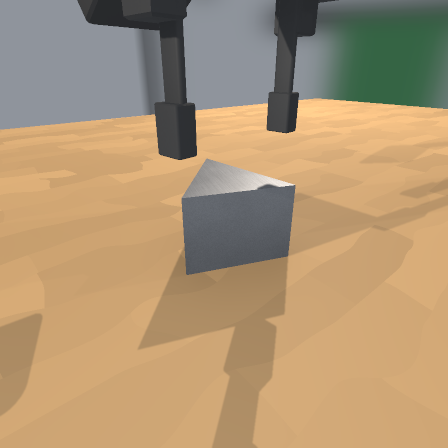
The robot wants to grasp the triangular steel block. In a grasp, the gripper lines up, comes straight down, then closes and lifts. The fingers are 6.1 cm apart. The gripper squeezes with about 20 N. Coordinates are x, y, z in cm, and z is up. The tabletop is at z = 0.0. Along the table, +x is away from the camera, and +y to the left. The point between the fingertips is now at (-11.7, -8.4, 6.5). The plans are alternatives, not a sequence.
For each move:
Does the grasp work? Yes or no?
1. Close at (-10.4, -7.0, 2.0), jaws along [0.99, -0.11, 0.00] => No
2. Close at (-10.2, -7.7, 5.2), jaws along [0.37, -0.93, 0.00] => No
